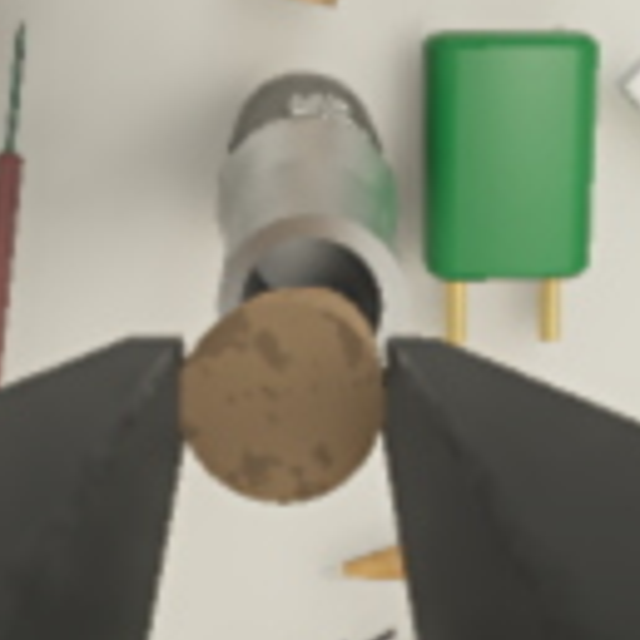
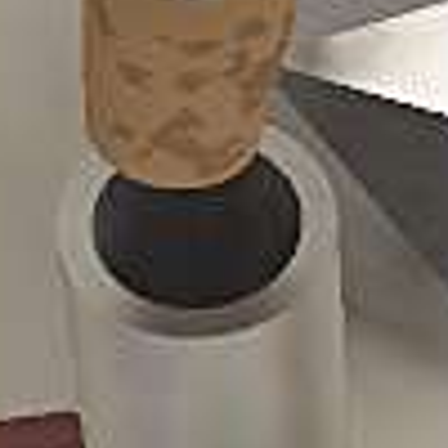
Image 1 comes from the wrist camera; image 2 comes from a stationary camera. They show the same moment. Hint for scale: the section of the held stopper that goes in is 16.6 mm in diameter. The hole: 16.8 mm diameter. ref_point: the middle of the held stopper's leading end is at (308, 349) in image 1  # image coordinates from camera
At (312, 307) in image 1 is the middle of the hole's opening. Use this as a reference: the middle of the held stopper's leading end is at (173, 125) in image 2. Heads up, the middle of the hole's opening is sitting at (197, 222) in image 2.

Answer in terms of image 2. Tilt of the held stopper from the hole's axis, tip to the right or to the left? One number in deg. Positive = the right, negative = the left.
-9
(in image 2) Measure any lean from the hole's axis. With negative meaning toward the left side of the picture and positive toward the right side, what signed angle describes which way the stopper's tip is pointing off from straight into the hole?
-9°
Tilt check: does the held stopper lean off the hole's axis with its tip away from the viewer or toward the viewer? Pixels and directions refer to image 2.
Toward
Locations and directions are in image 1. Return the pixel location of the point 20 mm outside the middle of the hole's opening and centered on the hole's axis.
(314, 362)
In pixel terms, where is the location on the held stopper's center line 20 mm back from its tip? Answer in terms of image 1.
(293, 379)
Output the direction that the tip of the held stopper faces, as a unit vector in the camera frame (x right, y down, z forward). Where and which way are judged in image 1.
[0.07, -0.11, 0.99]
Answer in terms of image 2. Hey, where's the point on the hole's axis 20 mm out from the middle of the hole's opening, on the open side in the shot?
(183, 67)
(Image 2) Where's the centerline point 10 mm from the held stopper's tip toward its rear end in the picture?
(185, 32)
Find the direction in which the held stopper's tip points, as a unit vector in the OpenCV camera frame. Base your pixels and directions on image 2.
[-0.15, 0.67, 0.73]
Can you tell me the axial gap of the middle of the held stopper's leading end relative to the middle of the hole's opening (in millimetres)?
12.6
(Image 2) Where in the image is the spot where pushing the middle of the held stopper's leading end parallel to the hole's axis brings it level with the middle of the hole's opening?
(182, 221)
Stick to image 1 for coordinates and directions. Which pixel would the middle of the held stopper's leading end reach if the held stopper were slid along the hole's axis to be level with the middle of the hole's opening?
(307, 315)
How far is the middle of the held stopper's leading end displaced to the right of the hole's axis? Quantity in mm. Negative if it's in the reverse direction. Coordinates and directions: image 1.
-0.6
